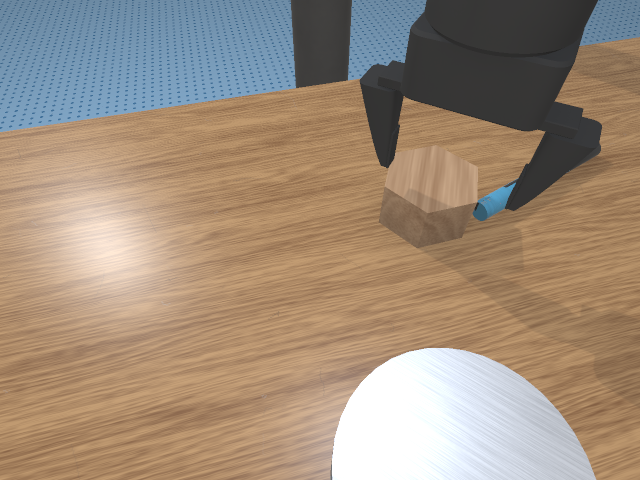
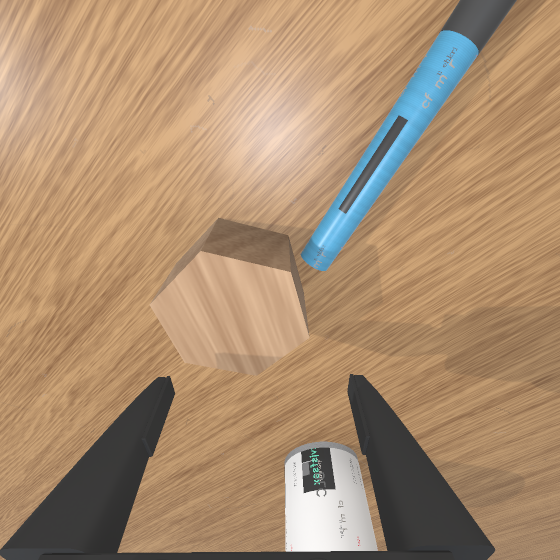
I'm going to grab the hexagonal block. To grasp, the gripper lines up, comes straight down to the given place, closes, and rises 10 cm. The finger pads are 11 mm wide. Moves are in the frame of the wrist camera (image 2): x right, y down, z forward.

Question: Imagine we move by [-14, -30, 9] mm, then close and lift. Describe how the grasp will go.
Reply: It's held firmly, and lifts cleanly.

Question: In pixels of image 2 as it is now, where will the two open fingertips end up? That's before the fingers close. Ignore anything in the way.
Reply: [149, 313] and [313, 311]
